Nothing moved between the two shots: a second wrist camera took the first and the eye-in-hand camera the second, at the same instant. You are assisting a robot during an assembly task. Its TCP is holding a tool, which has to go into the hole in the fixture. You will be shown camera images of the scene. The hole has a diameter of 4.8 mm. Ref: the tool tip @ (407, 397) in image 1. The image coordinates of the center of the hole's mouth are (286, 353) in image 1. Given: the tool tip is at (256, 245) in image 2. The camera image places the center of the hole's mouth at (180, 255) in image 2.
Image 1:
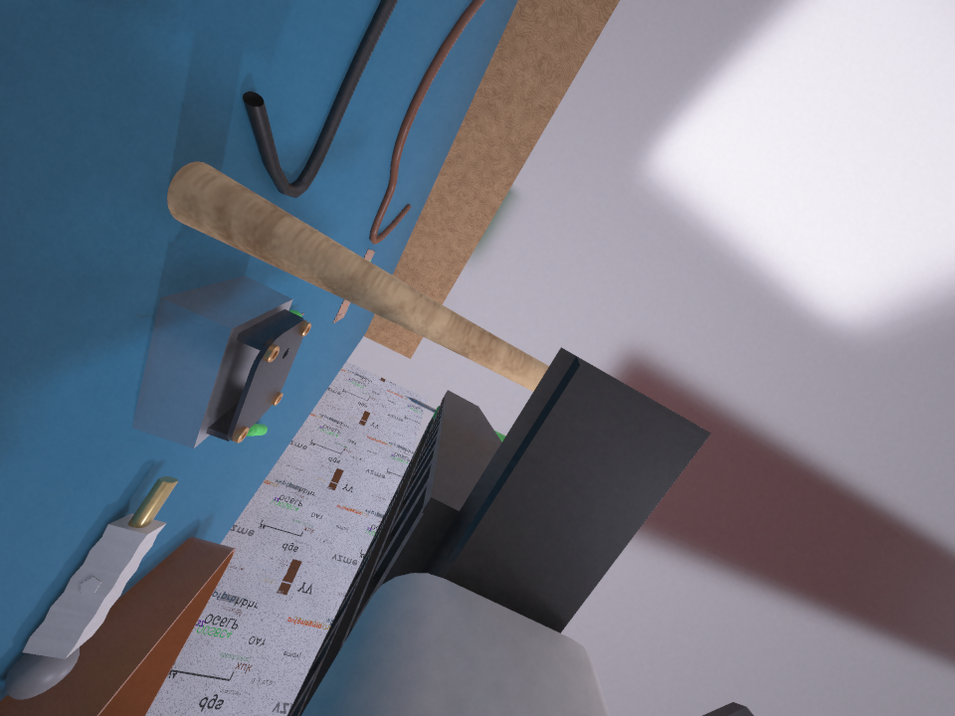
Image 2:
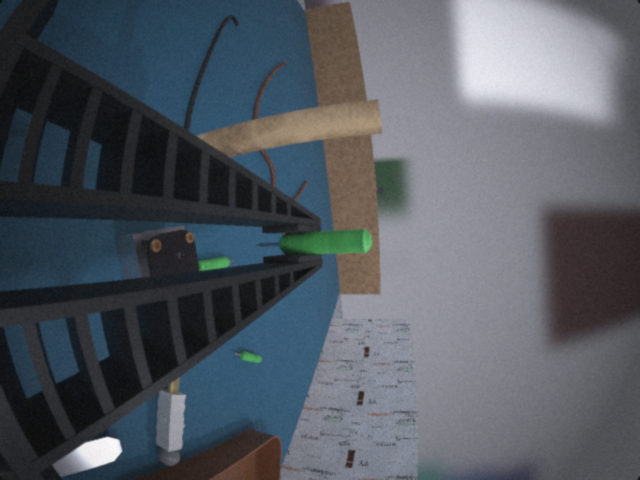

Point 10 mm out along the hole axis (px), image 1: (310, 364)

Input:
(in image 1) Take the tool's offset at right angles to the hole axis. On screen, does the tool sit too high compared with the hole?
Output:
Yes

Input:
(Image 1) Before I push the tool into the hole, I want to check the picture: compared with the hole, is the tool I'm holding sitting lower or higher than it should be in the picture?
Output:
higher
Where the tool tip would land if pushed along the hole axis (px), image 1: (289, 344)

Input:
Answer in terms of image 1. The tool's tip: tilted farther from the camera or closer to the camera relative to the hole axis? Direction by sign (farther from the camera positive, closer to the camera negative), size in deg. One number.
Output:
+7
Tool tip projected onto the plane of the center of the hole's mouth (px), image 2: (179, 247)
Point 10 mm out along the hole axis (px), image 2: (192, 255)
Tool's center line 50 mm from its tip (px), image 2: (362, 240)
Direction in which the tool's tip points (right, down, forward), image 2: [-0.93, 0.04, 0.37]
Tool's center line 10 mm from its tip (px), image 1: (427, 407)

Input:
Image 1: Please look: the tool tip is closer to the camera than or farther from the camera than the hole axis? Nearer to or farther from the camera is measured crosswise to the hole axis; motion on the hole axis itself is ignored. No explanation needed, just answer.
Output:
Closer

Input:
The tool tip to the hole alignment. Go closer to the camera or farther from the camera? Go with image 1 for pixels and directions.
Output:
Farther
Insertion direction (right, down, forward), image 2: [-0.97, 0.04, 0.25]

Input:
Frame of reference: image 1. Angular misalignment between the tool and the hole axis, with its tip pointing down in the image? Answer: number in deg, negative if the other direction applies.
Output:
-2

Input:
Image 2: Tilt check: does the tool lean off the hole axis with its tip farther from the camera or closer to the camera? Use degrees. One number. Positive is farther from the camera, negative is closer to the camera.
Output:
+7
